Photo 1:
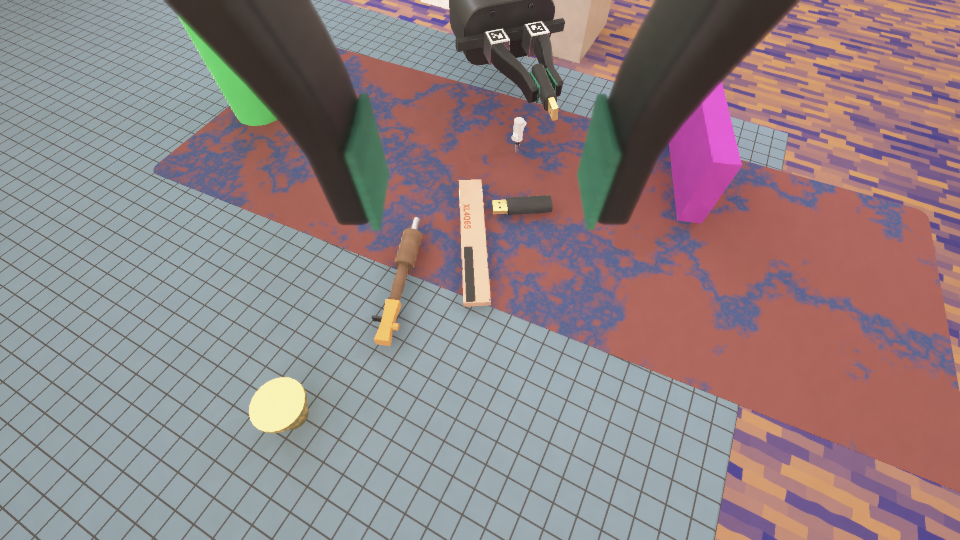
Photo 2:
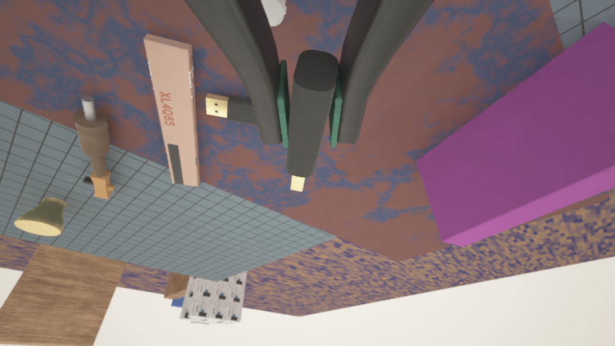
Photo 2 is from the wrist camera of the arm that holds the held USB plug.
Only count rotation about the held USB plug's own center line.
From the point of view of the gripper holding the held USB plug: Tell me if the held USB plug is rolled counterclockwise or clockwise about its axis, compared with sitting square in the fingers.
Clockwise
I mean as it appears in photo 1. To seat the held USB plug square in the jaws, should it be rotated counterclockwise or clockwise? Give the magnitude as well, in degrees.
9° clockwise
